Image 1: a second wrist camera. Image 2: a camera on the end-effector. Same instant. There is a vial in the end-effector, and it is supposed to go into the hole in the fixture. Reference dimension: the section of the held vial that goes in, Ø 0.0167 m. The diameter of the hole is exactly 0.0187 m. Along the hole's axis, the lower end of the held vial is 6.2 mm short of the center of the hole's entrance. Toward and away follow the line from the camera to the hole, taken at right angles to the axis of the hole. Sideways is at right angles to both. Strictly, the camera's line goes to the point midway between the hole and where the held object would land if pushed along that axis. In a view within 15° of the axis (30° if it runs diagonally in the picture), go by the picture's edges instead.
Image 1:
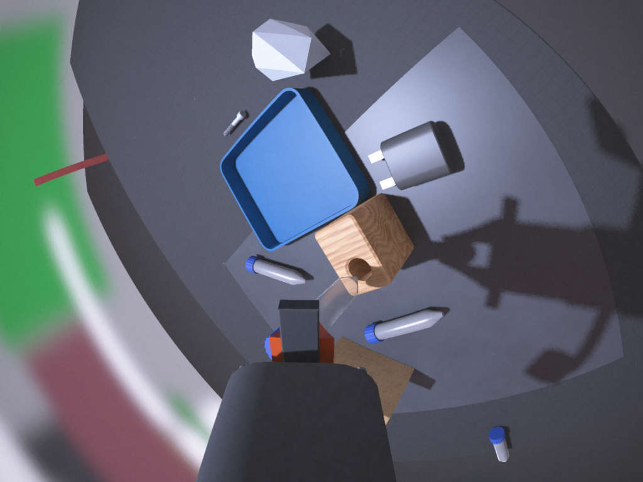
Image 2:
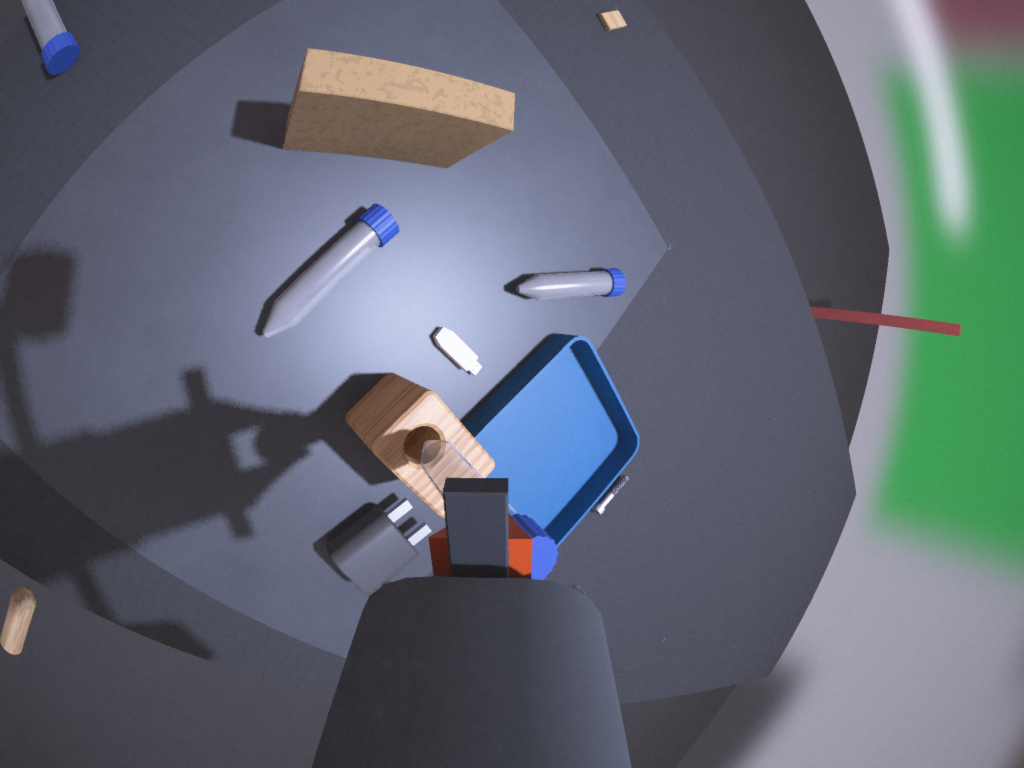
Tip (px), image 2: (428, 444)
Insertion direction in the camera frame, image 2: [-0.54, -0.16, 0.82]
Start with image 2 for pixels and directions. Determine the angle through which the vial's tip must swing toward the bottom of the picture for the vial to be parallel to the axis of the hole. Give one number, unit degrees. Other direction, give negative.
7
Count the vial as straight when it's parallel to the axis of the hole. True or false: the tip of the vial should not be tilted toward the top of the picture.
True
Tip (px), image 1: (355, 279)
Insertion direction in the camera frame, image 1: [0.54, -0.39, 0.75]
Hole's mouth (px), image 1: (358, 270)
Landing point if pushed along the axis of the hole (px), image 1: (359, 274)
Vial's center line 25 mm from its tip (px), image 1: (339, 295)
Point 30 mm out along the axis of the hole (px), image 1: (337, 293)
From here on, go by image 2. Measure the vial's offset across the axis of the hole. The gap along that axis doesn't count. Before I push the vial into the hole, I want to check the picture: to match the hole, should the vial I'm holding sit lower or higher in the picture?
lower
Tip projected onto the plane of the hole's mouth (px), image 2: (422, 440)
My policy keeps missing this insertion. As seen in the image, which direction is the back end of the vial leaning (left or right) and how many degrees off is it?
Left, 4 degrees
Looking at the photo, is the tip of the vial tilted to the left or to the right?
To the right.
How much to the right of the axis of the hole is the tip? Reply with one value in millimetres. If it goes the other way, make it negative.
0
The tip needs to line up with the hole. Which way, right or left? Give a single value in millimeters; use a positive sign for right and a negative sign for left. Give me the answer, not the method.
0
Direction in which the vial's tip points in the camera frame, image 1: [0.48, -0.29, 0.83]
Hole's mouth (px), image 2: (424, 446)
